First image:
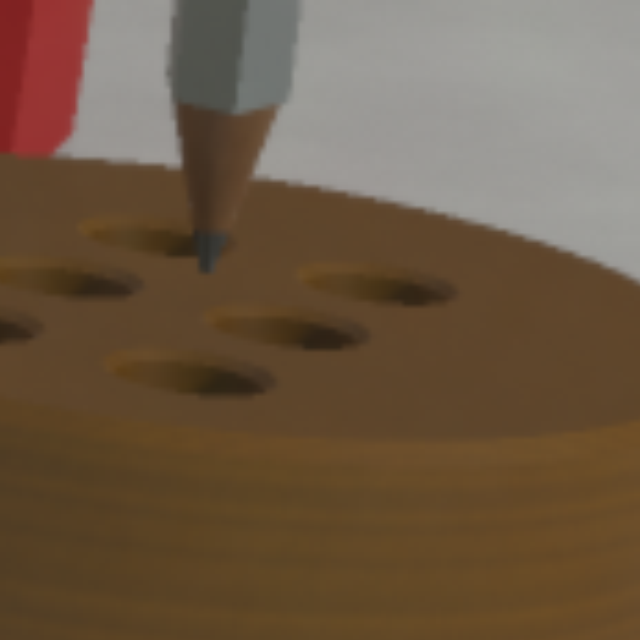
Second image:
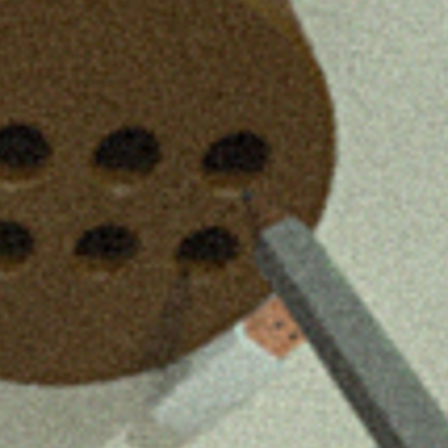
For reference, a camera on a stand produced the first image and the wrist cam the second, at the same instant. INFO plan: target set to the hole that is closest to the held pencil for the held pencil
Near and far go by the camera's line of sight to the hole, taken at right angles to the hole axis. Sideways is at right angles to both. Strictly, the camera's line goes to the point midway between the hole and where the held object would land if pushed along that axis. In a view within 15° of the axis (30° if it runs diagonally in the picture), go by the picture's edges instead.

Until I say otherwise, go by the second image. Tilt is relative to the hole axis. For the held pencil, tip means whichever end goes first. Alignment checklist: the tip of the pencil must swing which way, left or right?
right

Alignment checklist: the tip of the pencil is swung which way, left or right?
left
